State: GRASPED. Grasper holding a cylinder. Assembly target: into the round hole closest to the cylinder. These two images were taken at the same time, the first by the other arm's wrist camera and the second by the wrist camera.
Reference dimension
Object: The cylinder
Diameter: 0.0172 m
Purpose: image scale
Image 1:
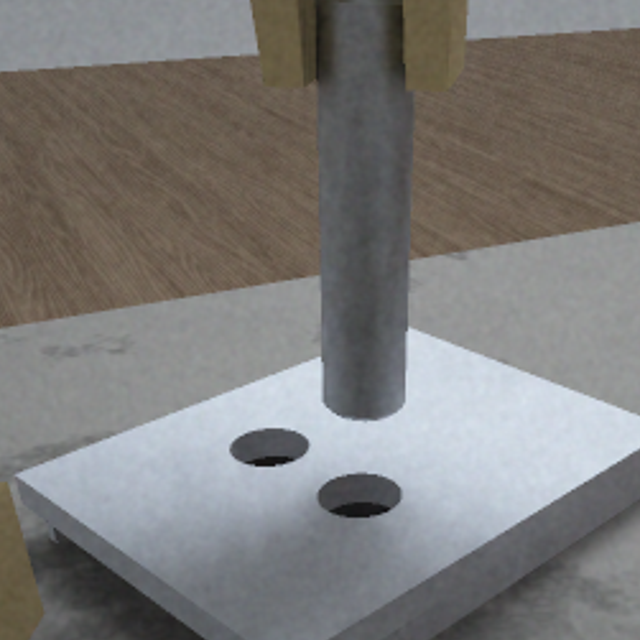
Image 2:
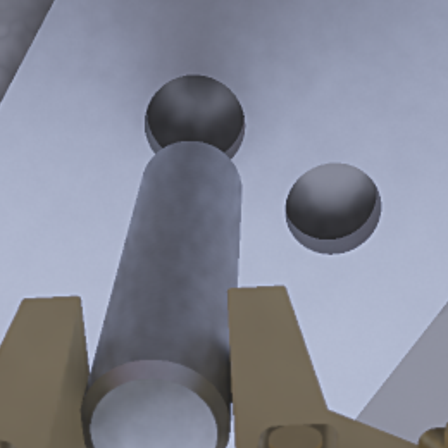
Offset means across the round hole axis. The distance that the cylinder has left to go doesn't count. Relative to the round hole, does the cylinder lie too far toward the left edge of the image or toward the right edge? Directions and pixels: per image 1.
It lies too far toward the right edge.
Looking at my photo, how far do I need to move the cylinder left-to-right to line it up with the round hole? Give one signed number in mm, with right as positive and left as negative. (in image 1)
-1.7 mm
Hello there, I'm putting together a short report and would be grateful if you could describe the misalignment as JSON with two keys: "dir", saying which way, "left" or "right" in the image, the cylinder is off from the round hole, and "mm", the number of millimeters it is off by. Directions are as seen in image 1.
{"dir": "right", "mm": 1.7}
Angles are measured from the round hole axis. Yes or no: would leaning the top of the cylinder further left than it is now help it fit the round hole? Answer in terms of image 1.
yes
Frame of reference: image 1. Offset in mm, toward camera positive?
-4.8 mm
